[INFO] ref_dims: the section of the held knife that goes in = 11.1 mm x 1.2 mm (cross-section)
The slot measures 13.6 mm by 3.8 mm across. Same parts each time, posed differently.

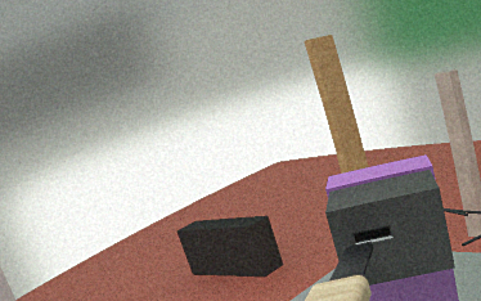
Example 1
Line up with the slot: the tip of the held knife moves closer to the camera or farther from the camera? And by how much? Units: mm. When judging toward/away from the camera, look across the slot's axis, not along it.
Closer, 3 mm

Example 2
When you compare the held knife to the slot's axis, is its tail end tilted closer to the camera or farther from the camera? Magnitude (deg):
Closer, 3.6°
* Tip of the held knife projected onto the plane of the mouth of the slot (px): (360, 242)

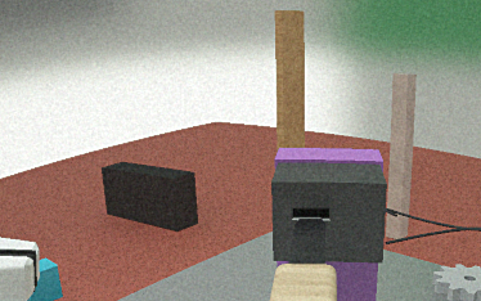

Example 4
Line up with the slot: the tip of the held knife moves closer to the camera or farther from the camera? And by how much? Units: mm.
0 mm

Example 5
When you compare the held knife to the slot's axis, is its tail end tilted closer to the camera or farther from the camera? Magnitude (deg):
0.0°
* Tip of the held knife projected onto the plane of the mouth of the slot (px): (311, 214)

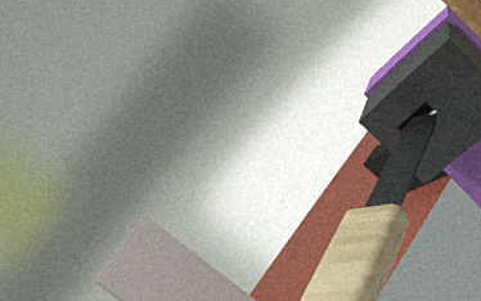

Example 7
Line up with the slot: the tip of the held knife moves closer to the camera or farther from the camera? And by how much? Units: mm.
Farther, 3 mm

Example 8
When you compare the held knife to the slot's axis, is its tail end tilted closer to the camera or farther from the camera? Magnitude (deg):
Farther, 13.2°
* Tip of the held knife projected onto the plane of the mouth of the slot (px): (424, 111)

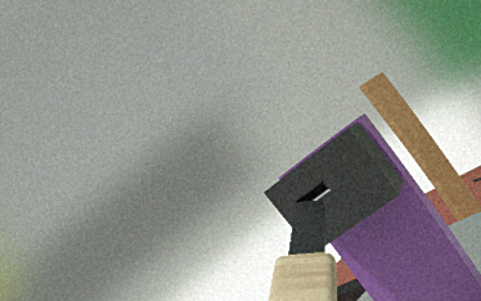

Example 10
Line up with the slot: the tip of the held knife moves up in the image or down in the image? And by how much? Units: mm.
Down, 1 mm

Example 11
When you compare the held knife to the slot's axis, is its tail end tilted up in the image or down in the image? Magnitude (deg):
Down, 7.8°
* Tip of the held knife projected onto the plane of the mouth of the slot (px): (318, 192)

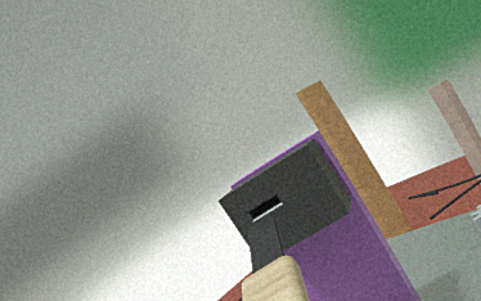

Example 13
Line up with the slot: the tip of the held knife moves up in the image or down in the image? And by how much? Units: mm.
Up, 1 mm

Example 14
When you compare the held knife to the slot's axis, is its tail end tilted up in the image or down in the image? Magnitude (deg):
Down, 5.0°
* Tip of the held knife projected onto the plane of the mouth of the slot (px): (269, 209)

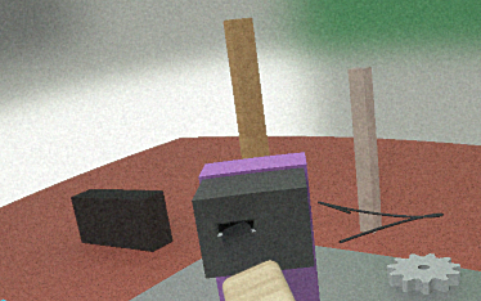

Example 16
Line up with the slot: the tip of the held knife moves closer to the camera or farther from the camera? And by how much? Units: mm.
Farther, 2 mm

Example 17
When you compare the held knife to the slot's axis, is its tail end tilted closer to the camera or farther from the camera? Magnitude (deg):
Closer, 3.1°
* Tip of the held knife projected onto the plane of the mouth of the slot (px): (234, 222)

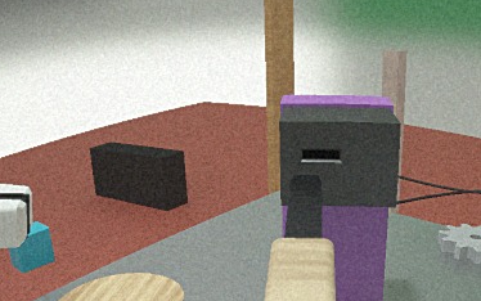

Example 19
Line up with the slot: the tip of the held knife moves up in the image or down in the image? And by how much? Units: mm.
Up, 7 mm

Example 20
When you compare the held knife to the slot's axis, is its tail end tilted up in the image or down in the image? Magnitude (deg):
Down, 7.5°
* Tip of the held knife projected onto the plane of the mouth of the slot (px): (306, 172)

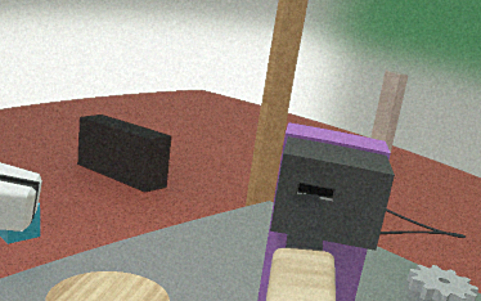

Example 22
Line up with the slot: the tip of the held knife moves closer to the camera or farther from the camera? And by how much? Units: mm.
Farther, 2 mm

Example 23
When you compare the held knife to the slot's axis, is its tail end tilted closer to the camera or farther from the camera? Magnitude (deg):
Farther, 3.9°
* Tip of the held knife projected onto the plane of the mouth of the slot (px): (308, 185)
